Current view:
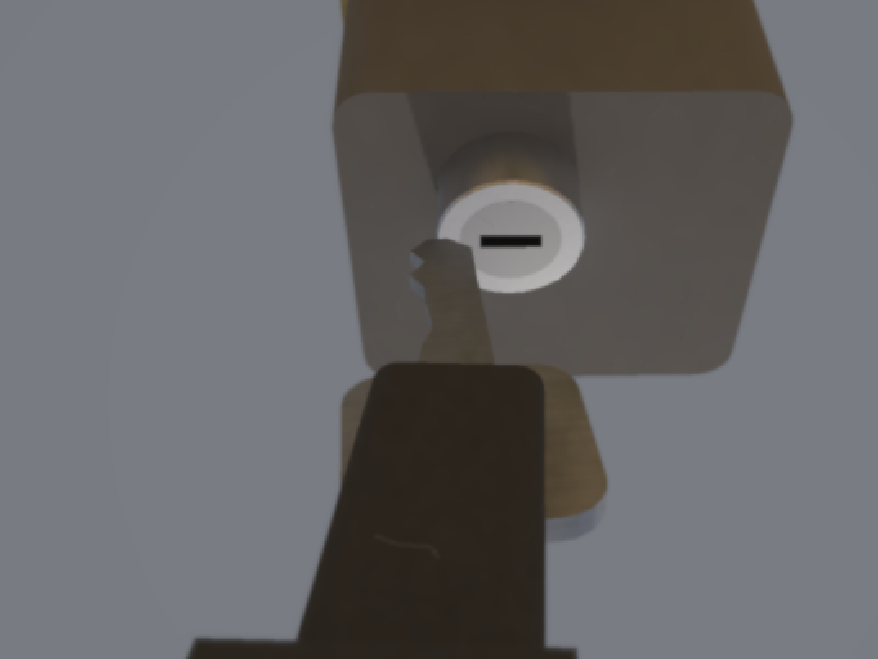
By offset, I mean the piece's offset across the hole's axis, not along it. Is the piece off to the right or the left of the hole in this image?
The left
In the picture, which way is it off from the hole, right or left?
left
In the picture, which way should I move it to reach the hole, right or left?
right
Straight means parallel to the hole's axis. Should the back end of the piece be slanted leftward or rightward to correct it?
It should be slanted leftward.
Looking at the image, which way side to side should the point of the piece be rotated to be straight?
Right
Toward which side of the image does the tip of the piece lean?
Left
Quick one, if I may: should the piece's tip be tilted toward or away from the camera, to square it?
Toward
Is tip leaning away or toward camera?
away
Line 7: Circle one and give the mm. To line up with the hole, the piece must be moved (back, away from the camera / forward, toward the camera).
Back, away from the camera, 4.6 mm
